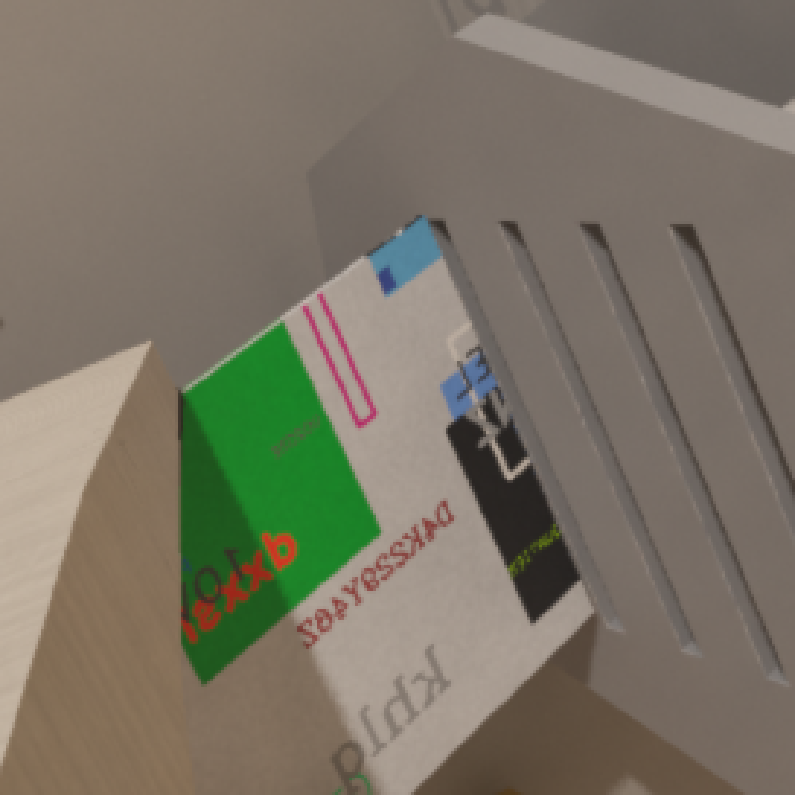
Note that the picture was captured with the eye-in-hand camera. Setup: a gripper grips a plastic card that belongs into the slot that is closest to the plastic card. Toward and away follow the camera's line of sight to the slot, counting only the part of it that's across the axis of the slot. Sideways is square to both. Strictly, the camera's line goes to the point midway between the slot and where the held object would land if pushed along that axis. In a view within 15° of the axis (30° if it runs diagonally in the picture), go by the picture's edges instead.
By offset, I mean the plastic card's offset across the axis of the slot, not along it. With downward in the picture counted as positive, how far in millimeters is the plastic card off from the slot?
-2 mm

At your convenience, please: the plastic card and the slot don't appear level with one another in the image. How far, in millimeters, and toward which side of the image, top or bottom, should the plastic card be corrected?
Toward the bottom, 2 mm
